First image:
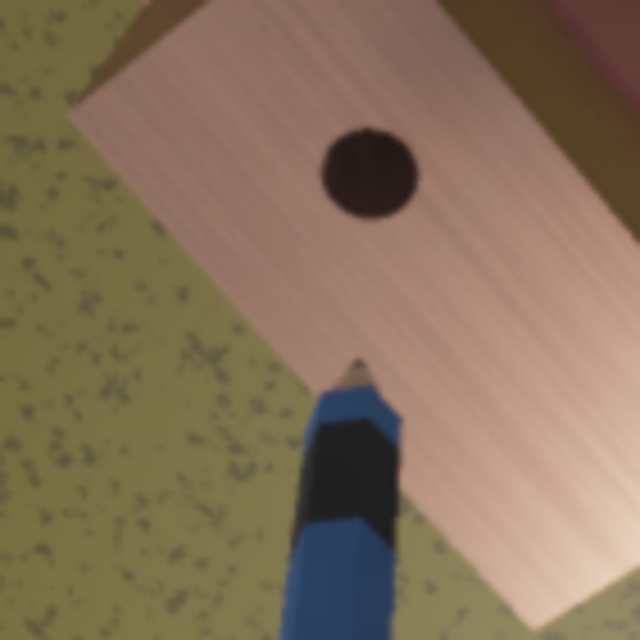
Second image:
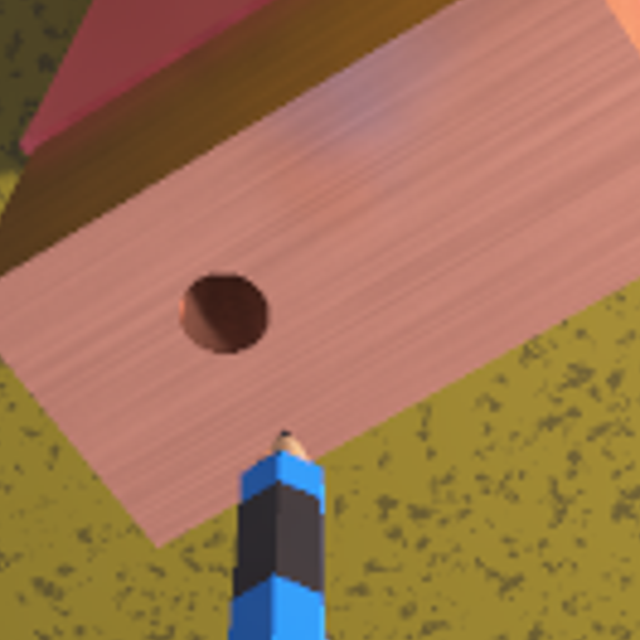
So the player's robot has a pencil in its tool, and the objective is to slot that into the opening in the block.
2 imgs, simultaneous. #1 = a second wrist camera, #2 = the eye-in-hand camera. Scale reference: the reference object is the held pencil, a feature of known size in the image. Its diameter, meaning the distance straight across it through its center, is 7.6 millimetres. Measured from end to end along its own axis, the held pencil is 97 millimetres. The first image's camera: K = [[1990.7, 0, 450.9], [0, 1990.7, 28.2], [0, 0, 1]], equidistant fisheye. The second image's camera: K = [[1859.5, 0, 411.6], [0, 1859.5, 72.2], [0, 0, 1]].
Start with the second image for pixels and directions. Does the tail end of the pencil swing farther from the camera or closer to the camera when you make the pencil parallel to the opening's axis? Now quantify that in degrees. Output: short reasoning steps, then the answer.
If it were straight, the pencil would be seen about 32° from end-on
It's seen about 29° from end-on
Its tail end leans 32 - 29 = 3° closer to the camera, so its leading end points farther from the camera
Answer: Farther, 3°
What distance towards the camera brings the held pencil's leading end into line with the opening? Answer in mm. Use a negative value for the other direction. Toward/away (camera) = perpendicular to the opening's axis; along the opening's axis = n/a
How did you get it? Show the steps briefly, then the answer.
The second image: leading end at (285, 434), opening at (224, 314)
The first image: leading end at (359, 363), opening at (369, 174)
Let g be the gap along the axis, d the offset away from the second image's camera, and s the offset to the right in the second image
s ≈ 7.3 mm
In the second image it looks 9.2 mm out along the axis: 0.48 g + 0.88 d - 0.04 s = 9.2
In the first image it looks 3.2 mm across the axis (right is positive): -0.98 d + 0.2 s = 3.2
Solving: g = 23.0 mm, d = -1.8 mm
Answer: -1.8
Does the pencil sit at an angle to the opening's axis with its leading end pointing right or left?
Left
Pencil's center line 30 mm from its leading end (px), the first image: (340, 578)
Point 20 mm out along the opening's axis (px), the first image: (345, 265)
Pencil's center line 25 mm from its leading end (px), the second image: (279, 599)
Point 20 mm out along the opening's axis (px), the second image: (203, 421)
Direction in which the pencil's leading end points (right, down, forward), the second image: [-0.05, -0.30, 0.95]
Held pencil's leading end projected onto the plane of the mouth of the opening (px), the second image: (300, 308)
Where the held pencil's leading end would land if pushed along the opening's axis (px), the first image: (385, 249)
